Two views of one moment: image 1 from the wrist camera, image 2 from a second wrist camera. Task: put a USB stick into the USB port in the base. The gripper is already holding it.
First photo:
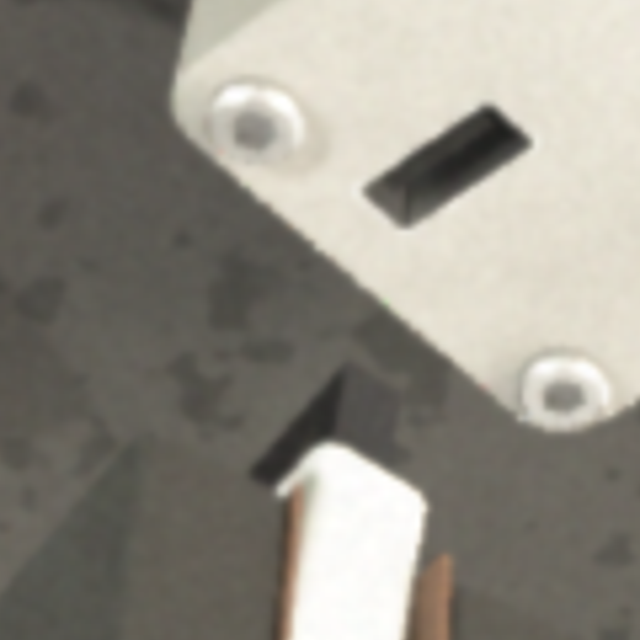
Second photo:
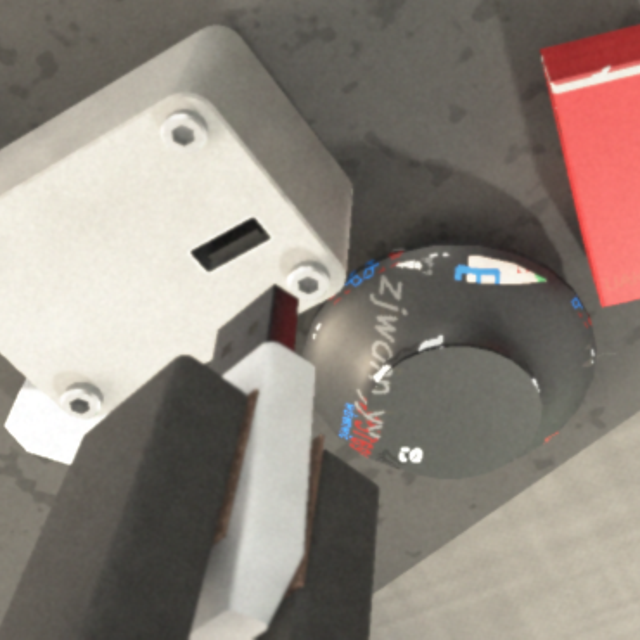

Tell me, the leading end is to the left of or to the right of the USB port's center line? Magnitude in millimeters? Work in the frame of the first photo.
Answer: left, 6 mm
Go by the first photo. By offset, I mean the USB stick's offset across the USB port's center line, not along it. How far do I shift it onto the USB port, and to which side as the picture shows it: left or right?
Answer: 6 mm to the right
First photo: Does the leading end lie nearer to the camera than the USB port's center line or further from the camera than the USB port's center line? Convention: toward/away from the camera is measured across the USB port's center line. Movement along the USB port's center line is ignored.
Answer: further
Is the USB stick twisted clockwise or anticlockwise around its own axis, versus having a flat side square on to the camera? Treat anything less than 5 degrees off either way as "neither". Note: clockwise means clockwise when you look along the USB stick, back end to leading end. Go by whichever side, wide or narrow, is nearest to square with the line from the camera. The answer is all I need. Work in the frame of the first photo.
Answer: clockwise
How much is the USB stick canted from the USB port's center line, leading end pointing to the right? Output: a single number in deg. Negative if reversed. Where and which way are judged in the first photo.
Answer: 3
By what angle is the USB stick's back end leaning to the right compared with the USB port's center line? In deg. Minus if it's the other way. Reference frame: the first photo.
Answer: -3
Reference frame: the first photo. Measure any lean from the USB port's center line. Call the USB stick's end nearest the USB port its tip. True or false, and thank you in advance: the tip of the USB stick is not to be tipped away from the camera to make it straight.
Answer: True
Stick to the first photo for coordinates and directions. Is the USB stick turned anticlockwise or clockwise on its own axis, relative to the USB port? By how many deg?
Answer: anticlockwise, 13 degrees
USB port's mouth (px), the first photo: [446, 167]
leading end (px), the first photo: [325, 432]
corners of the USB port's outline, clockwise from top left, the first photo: [355, 190], [489, 99], [538, 144], [404, 233]
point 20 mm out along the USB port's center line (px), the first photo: [428, 361]
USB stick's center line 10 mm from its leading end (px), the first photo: [303, 532]
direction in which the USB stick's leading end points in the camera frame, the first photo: [0.03, -0.52, 0.86]
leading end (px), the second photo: [258, 313]
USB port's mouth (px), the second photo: [230, 244]
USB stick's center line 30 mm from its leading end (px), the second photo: [227, 528]
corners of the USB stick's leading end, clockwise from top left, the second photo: [216, 329], [275, 281], [300, 298], [242, 344]
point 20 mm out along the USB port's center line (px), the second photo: [206, 333]
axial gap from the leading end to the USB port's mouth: 21 mm
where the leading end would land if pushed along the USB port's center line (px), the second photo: [277, 221]
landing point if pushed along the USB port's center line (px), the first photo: [352, 224]
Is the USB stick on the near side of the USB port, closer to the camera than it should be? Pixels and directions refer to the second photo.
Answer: Yes
